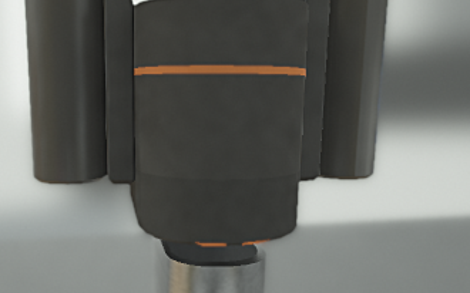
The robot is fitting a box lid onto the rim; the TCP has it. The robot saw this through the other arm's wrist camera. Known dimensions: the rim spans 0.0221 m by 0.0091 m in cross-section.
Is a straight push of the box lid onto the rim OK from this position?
Yes. It's lined up and straight, so slide it straight on.

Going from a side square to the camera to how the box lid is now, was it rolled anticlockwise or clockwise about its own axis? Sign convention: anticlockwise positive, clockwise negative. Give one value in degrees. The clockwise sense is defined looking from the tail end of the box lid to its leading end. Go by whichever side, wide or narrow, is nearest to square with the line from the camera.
+11

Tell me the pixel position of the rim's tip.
(201, 232)

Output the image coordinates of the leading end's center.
(202, 208)

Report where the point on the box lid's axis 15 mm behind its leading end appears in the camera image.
(203, 55)

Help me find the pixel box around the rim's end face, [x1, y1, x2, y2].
[151, 209, 266, 266]

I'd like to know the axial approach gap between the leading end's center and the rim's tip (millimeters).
2.5 mm

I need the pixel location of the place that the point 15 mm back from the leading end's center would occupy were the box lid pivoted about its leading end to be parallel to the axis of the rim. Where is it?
(204, 55)

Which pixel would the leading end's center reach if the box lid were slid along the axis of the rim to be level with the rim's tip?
(201, 232)
